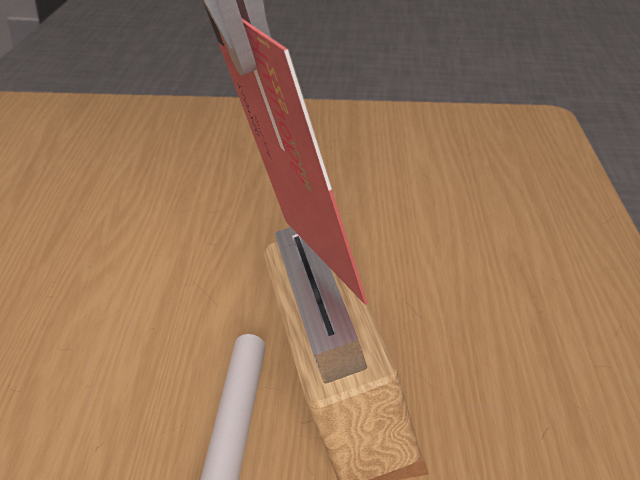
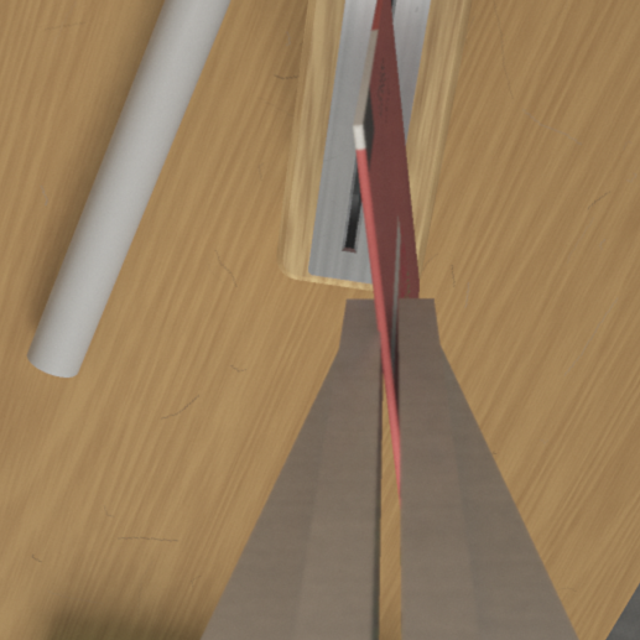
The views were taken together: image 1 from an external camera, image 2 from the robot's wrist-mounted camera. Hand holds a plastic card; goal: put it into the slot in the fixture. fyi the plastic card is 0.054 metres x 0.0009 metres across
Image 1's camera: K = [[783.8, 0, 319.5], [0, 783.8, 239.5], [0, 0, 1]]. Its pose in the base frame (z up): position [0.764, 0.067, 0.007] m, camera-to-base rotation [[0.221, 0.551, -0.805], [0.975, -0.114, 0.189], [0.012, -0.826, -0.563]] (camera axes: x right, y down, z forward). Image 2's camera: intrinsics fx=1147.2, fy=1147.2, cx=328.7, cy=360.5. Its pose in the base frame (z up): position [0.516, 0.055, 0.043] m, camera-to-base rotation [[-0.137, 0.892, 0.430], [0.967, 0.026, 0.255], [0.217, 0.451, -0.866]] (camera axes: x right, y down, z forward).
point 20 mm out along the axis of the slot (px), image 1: [295, 234]

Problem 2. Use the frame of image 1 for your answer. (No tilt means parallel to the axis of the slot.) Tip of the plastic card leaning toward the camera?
No

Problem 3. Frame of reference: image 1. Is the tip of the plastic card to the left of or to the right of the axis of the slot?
right
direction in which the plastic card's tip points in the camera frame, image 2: [0.07, -0.47, 0.88]
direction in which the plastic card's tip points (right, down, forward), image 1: [0.25, 0.73, 0.63]
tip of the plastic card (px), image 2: [402, 134]
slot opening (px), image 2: [372, 103]
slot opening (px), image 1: [312, 280]
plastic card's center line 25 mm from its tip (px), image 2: [399, 183]

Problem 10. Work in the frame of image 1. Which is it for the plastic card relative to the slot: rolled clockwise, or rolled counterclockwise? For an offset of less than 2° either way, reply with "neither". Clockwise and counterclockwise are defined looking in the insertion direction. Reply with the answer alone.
counterclockwise

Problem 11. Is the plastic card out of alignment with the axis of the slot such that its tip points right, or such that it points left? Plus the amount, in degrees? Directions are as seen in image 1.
right, 1°

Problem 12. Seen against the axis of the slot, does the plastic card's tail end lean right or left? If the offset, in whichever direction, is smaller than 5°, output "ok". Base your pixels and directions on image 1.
ok

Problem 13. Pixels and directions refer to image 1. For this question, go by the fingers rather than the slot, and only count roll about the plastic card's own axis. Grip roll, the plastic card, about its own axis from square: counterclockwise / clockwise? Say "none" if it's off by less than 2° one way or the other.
counterclockwise
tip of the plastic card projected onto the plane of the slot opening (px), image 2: [401, 122]
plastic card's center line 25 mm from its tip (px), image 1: [303, 200]
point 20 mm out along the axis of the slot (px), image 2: [369, 131]
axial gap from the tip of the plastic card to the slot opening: 9 mm

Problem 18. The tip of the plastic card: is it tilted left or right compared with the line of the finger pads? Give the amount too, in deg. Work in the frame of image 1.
right, 1°

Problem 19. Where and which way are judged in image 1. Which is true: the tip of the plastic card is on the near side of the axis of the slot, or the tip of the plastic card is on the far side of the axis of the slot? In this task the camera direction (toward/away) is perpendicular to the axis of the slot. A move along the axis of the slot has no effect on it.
near side

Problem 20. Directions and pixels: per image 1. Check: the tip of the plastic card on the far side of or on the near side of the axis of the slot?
near side
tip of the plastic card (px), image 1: [323, 259]
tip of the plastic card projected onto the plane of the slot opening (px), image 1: [330, 279]

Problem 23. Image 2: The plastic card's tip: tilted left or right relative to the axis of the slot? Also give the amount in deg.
right, 1°

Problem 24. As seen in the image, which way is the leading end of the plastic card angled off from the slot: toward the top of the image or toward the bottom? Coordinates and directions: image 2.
top

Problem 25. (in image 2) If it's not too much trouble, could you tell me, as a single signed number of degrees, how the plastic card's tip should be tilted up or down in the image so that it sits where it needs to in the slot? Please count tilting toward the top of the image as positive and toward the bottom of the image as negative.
-3°
